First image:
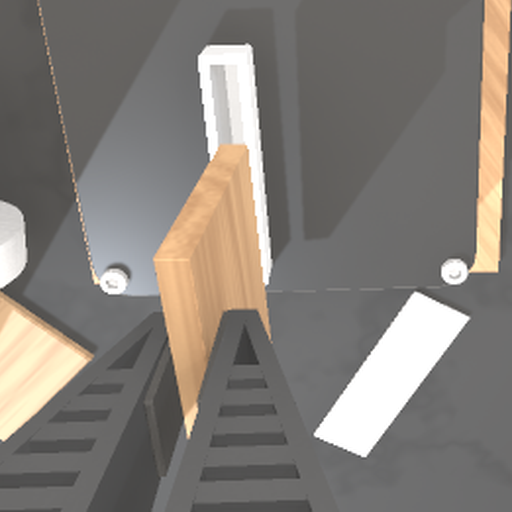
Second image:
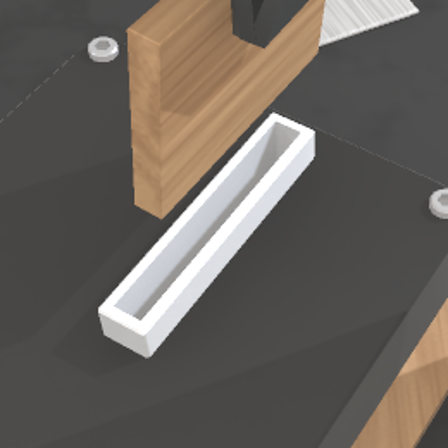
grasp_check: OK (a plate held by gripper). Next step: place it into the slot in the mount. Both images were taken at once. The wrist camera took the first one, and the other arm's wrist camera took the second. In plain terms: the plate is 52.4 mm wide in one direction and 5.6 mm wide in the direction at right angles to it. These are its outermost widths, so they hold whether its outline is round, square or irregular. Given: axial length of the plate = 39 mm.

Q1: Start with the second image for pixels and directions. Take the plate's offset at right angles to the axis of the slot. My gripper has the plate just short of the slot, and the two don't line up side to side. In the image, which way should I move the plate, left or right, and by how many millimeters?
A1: Left, 4.9 mm
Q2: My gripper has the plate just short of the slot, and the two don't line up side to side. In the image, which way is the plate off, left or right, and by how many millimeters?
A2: Right, 4.9 mm
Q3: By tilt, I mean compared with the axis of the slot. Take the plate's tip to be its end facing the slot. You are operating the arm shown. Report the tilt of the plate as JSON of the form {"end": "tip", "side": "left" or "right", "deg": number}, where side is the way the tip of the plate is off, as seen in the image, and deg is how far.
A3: {"end": "tip", "side": "left", "deg": 5}
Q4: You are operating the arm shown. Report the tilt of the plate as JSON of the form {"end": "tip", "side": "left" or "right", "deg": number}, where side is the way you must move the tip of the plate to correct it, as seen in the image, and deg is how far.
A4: {"end": "tip", "side": "right", "deg": 5}
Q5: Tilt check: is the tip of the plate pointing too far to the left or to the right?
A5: left
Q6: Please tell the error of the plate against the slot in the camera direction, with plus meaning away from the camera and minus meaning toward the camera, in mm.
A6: +12.1 mm
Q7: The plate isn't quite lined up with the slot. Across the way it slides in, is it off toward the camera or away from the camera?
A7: away
